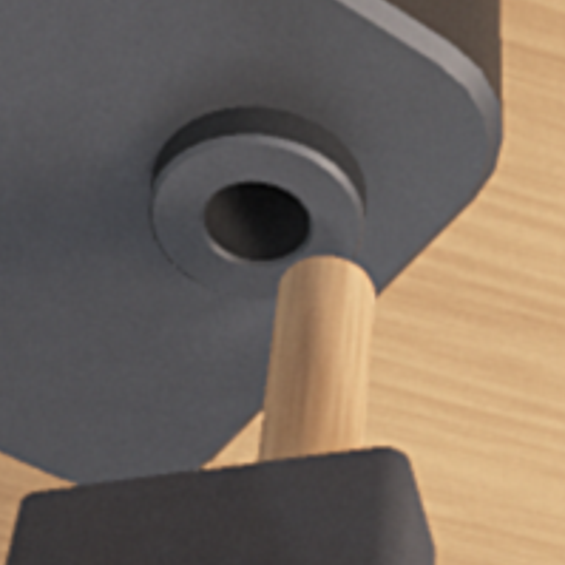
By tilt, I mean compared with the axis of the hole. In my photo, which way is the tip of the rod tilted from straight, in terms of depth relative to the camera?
Away from the camera

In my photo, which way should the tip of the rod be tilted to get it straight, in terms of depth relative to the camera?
Toward the camera

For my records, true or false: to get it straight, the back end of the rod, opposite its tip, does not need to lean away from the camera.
False

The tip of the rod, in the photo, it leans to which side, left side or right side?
right

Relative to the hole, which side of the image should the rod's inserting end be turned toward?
Left

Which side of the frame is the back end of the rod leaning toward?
Left

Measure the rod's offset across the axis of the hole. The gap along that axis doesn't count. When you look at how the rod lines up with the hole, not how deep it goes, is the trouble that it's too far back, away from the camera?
No

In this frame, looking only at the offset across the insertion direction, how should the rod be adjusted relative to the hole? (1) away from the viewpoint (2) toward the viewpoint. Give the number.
1

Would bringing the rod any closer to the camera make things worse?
Yes

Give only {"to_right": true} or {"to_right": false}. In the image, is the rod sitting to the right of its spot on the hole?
{"to_right": true}

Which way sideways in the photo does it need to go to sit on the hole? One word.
left

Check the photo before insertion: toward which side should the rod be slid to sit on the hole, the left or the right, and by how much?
The left, 5 mm
